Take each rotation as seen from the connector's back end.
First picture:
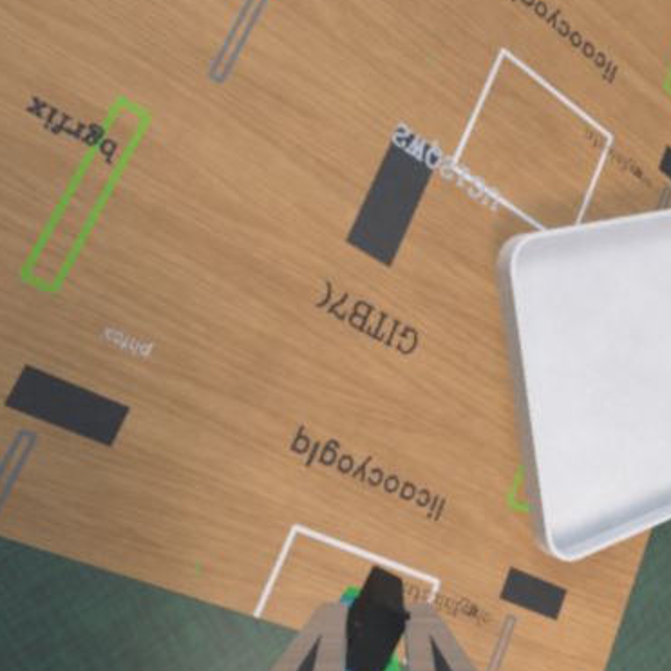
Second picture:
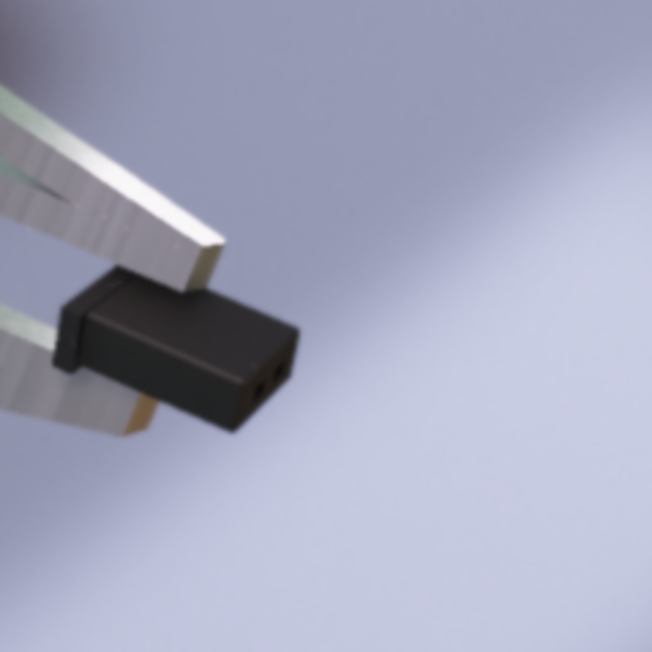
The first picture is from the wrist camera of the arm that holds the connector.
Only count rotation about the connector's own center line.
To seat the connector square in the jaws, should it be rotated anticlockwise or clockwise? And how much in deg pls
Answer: Anticlockwise, 26°
